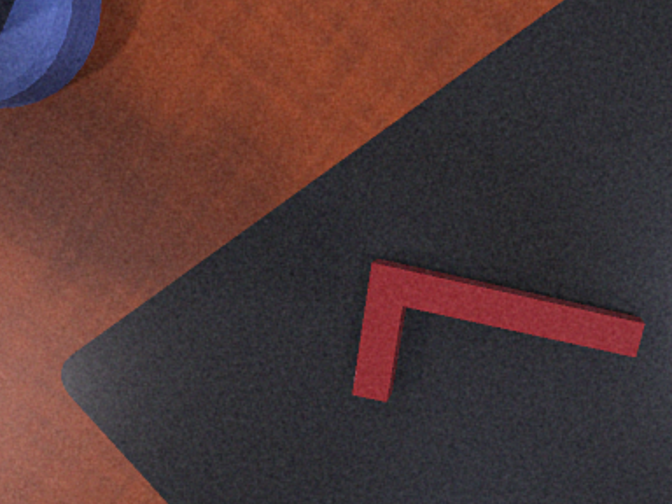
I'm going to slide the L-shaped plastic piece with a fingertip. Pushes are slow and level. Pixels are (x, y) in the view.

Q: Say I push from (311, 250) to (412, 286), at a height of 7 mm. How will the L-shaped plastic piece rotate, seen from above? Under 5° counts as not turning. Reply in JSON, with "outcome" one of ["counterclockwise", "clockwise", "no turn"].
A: {"outcome": "no turn"}
